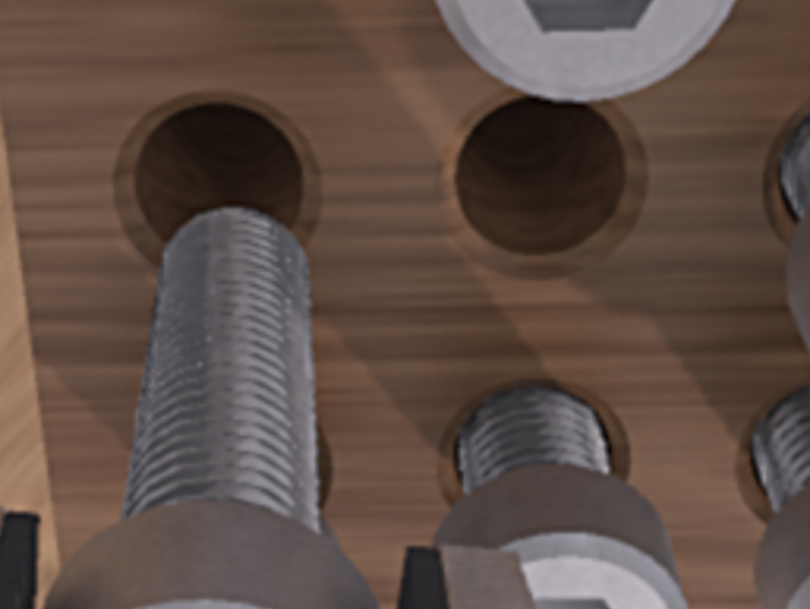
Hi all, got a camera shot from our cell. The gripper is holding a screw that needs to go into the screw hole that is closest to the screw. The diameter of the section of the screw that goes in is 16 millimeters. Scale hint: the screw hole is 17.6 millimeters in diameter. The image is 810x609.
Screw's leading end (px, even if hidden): (234,277)
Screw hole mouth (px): (217,192)
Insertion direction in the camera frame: [0.02, -0.53, 0.85]
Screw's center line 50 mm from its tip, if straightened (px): (197,538)
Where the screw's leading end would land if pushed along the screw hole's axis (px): (235,267)

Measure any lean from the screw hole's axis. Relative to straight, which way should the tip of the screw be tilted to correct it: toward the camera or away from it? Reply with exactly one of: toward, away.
toward

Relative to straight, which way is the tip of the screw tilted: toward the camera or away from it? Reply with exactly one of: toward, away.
away

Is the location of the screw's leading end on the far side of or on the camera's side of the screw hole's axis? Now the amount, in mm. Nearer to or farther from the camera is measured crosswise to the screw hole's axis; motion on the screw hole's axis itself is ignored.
Far side, 8.0 mm
